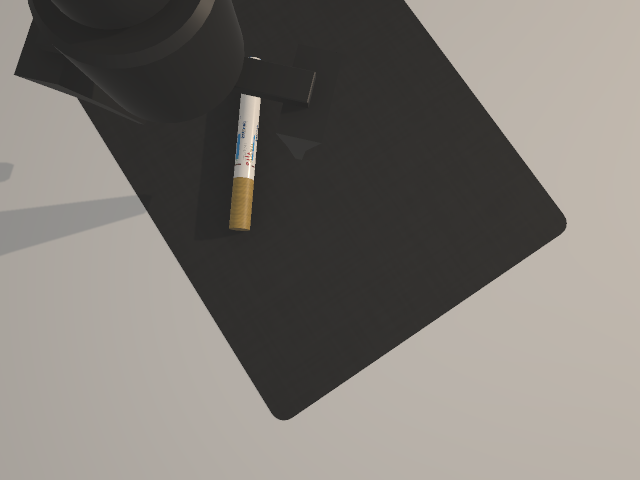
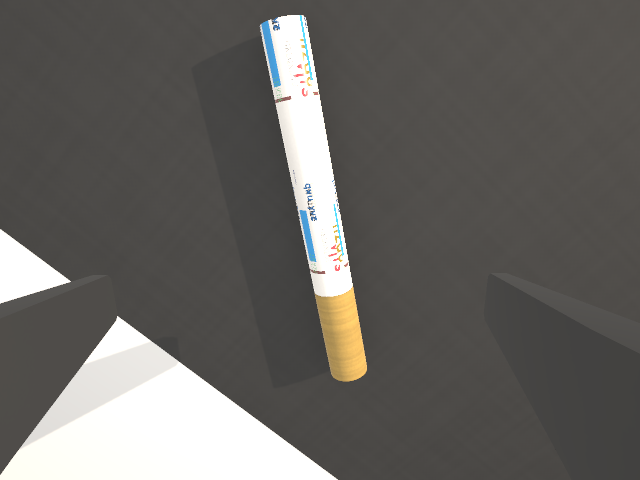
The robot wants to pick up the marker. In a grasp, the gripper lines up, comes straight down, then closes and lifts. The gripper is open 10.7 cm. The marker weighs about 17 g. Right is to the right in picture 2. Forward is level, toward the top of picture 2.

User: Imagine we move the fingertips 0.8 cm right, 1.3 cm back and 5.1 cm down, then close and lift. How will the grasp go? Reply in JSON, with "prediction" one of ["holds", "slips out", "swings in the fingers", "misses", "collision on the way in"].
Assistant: {"prediction": "holds"}
